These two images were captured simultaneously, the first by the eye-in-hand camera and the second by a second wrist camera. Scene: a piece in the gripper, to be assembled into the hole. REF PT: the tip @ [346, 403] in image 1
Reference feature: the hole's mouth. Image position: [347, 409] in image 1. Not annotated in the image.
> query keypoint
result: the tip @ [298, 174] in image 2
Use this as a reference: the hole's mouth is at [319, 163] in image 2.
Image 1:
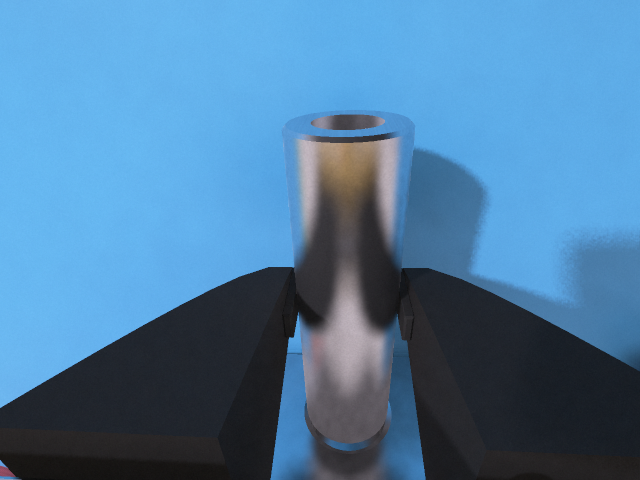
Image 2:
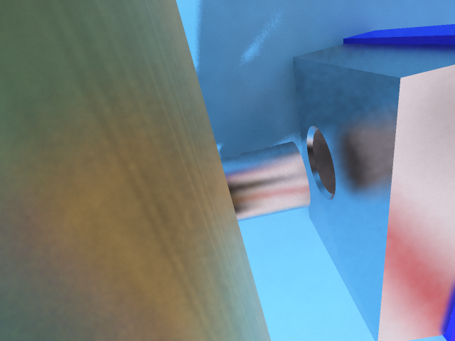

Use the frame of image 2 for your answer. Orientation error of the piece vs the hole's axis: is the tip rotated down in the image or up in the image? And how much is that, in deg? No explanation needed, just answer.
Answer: 0.0°
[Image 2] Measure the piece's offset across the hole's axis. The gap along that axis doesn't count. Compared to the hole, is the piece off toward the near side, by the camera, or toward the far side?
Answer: Toward the near side, 3.6 mm.
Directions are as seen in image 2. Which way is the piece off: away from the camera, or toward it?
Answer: toward
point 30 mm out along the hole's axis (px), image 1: [347, 348]
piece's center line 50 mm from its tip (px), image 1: [347, 278]
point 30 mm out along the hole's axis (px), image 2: [246, 179]
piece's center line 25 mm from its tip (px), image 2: [235, 188]
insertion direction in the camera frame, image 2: [0.97, -0.22, -0.07]
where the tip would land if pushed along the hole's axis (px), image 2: [323, 168]
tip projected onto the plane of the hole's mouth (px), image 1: [346, 420]
